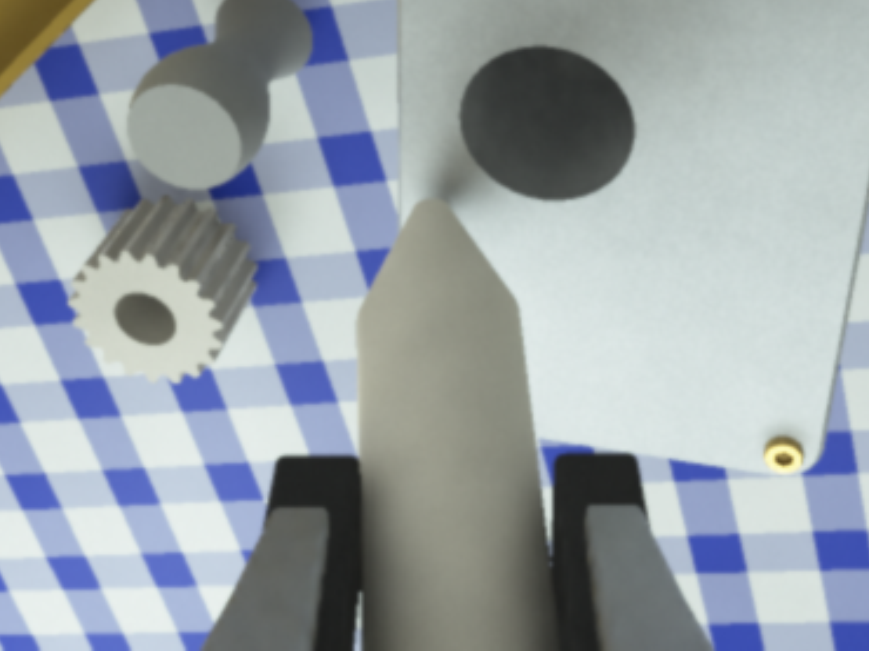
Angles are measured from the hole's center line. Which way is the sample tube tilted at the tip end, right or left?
Left

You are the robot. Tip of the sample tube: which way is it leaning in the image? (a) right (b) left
b

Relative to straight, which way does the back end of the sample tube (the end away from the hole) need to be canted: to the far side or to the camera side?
Camera side

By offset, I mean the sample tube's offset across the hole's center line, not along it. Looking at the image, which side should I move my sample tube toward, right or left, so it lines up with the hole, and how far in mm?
Right, 10.3 mm

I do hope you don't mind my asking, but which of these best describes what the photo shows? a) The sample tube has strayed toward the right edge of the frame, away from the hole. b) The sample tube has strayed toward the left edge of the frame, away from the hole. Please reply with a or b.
b

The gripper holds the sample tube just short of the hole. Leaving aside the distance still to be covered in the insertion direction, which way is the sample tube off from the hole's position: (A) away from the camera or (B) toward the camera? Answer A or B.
A

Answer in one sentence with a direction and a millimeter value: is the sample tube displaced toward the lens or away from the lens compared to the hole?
It is displaced 17.9 mm away from the lens.

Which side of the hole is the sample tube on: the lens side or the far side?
the far side
